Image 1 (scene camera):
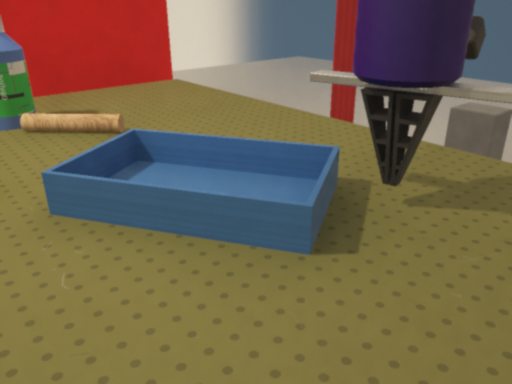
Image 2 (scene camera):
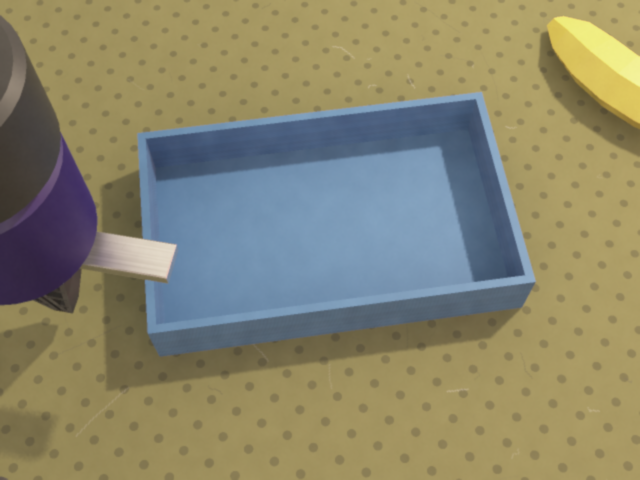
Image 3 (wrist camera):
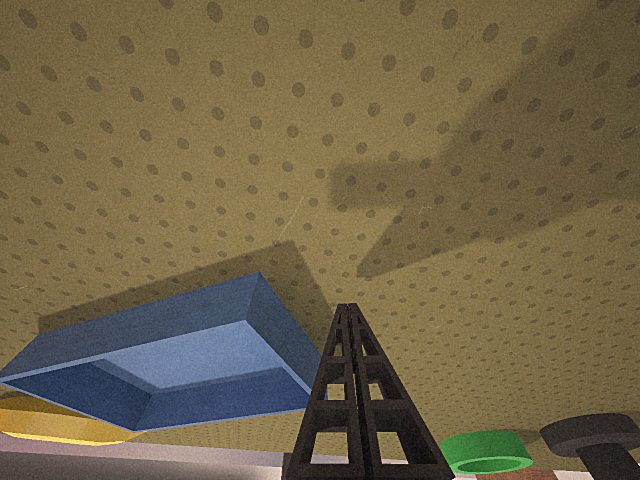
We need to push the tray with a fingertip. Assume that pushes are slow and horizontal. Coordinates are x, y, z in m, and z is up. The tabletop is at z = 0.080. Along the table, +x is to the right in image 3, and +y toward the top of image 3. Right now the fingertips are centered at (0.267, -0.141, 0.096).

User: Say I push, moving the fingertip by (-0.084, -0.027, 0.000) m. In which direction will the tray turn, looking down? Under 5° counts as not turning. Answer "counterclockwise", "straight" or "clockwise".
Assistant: counterclockwise

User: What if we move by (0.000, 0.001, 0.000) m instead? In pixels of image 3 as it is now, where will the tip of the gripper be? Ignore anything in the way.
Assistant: (347, 306)

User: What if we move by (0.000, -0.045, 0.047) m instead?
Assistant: (348, 449)
